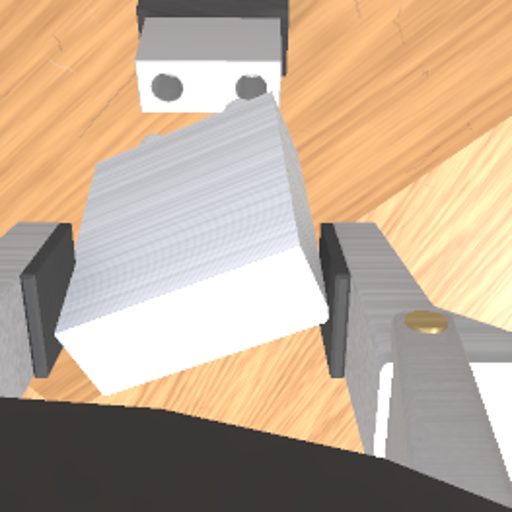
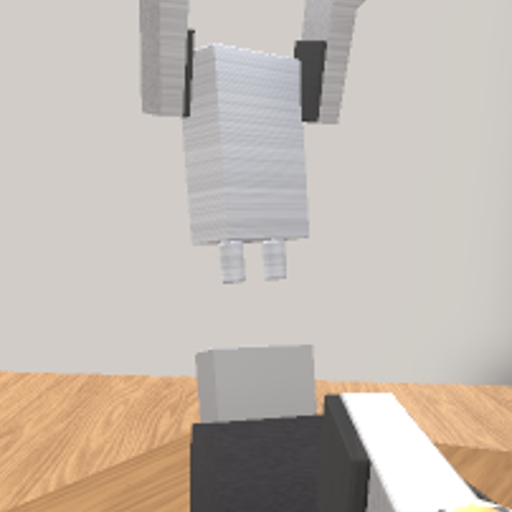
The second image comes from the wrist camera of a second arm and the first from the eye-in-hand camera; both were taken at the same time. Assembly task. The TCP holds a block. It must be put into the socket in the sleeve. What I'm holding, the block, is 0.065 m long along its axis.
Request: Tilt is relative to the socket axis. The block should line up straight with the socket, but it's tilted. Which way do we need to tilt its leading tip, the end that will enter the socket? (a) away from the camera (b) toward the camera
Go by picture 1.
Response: b
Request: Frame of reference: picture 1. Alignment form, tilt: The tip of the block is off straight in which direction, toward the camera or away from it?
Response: The tip is off straight by 8° away from the camera.
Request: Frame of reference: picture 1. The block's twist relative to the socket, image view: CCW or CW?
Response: CCW
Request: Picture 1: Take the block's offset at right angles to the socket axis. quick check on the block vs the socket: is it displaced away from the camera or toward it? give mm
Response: toward the camera, 1.3 mm
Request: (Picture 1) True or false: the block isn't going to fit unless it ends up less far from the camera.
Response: False
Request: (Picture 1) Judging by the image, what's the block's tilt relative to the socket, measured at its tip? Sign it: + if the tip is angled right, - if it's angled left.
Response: -3°
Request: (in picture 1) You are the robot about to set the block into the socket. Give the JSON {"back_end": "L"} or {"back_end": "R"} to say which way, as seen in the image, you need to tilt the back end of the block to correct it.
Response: {"back_end": "L"}
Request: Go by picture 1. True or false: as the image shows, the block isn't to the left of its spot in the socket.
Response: False
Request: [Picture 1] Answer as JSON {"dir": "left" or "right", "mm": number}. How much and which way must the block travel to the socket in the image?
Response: {"dir": "right", "mm": 1.5}
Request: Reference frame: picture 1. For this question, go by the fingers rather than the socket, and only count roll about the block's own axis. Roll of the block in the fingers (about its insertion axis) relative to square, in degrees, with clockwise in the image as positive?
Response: -23°
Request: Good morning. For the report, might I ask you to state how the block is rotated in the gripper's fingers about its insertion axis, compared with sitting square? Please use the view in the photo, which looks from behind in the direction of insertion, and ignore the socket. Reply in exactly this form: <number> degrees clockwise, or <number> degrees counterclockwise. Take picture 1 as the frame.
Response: 23 degrees counterclockwise
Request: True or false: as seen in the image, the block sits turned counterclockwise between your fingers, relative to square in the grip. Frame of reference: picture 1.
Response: True
